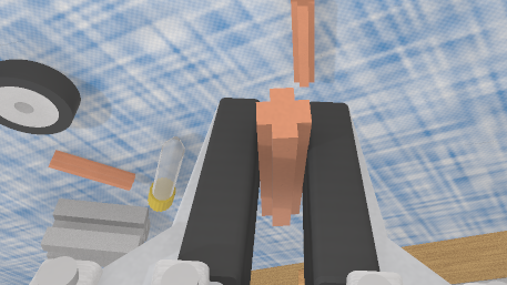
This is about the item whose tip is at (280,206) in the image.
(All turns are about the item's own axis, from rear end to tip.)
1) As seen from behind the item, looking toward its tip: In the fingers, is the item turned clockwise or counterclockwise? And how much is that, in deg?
6 degrees counterclockwise
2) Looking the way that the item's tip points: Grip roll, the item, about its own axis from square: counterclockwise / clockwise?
counterclockwise
